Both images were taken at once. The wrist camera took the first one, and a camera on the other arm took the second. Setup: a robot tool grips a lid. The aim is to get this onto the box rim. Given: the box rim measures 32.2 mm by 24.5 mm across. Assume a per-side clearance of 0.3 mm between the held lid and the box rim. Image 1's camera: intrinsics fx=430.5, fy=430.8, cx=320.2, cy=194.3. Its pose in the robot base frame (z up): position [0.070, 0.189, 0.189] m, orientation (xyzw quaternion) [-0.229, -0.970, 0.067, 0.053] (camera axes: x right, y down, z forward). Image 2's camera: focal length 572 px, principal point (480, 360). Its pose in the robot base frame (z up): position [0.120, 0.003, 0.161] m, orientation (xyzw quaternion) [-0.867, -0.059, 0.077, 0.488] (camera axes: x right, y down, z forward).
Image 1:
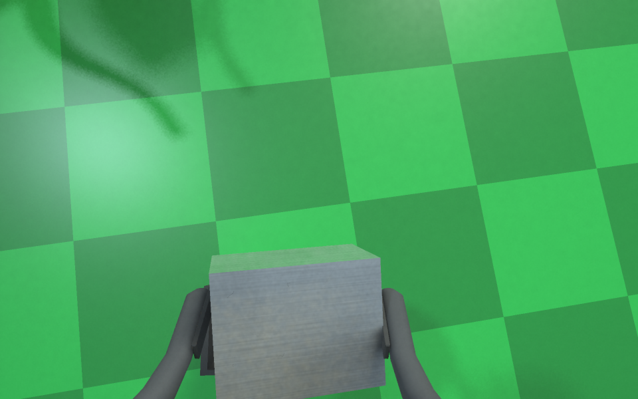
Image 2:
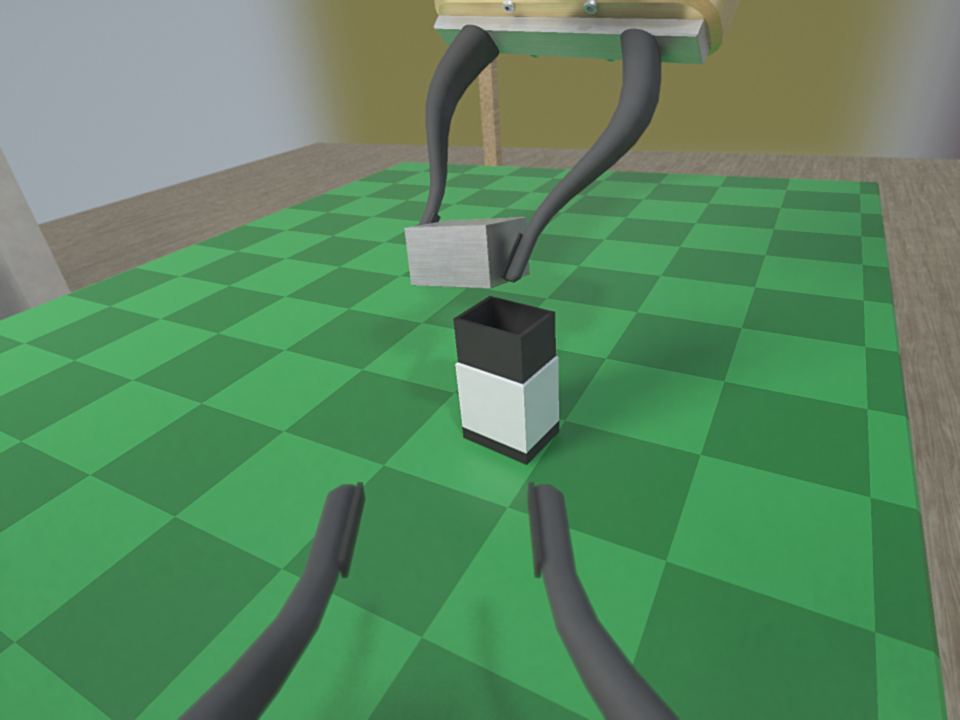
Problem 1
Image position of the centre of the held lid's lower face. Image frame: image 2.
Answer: (470, 280)
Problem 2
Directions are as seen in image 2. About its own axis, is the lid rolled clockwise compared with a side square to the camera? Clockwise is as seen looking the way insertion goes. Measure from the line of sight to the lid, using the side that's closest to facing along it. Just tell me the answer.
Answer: yes
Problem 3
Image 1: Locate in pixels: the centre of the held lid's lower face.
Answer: (287, 303)
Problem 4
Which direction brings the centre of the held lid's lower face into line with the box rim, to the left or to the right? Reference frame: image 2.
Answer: right
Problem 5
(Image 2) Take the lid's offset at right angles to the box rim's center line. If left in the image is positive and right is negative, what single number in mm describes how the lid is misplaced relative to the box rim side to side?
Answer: +12 mm
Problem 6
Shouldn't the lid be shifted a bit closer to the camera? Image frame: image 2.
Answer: No
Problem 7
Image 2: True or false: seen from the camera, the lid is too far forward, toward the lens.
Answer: True
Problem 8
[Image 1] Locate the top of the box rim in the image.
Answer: (259, 329)
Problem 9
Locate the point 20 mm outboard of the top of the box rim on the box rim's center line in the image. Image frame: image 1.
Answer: (253, 342)
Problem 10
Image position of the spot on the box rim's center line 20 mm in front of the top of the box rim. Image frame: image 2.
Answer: (501, 267)
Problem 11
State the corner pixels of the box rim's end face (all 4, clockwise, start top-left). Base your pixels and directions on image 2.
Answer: (452, 318), (489, 295), (555, 311), (520, 337)
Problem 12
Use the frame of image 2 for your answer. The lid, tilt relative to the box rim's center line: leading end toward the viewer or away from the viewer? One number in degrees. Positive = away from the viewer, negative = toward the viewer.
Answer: -13
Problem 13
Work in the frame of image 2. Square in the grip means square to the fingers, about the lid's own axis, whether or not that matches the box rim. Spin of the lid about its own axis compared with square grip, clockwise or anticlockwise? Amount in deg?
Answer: 3 deg anticlockwise
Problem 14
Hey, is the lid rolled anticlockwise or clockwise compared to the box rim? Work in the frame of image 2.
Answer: anticlockwise
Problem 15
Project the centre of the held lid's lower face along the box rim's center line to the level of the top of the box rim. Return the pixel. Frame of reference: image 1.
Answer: (287, 298)
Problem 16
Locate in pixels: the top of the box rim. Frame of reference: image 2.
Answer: (504, 315)
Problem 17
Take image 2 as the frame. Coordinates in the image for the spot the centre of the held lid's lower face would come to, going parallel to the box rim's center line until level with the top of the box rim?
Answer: (474, 319)
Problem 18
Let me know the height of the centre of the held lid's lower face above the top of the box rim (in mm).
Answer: 17
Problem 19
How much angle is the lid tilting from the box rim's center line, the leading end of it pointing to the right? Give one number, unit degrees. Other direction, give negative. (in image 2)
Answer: 0
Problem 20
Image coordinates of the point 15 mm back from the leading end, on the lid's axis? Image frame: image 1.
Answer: (296, 322)
